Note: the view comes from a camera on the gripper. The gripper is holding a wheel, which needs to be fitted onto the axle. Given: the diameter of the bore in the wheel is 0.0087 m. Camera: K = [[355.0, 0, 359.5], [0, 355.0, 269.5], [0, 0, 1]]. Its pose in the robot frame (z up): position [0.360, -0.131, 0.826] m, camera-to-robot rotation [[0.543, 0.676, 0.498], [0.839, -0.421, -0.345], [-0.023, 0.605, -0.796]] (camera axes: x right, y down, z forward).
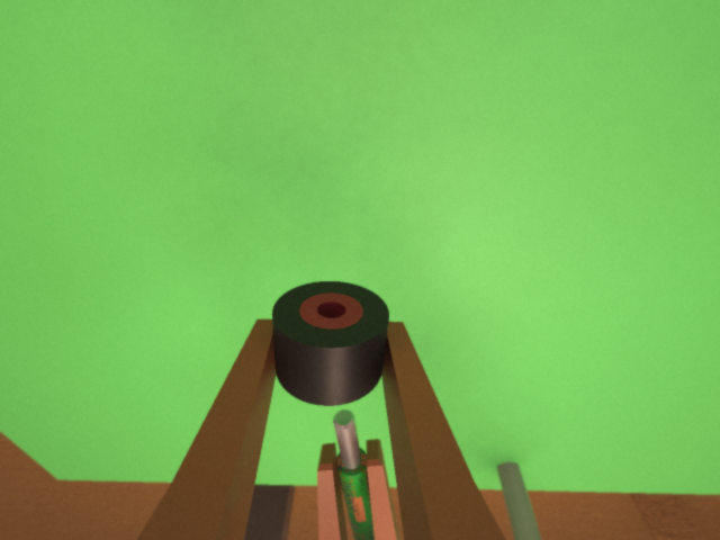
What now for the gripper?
Tilt the wheel's back end 10° left and 5° closer to the camera, pivoting on its leading end. Move the wheel 1.1 mm right and 0.7 mm farther from the camera. Then guide it straight on.
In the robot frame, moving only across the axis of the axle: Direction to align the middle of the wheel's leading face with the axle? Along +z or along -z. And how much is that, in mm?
1.0 mm -z
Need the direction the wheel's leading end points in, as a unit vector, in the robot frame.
[0.79, -0.59, 0.17]
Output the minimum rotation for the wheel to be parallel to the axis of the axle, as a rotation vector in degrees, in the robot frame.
[3, 6, 9]
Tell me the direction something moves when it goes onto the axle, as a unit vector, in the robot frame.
[0.88, -0.47, 0.05]
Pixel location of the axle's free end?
(343, 417)
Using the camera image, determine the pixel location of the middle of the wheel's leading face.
(329, 365)
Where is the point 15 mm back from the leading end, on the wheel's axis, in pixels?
(330, 328)
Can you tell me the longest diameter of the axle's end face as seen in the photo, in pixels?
17
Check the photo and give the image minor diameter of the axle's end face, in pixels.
15
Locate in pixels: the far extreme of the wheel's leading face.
(322, 332)
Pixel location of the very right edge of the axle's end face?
(351, 415)
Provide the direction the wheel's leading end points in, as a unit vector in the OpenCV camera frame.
[-0.06, 0.88, 0.46]
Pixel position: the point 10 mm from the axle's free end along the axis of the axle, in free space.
(340, 401)
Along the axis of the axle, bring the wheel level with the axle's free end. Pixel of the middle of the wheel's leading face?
(340, 420)
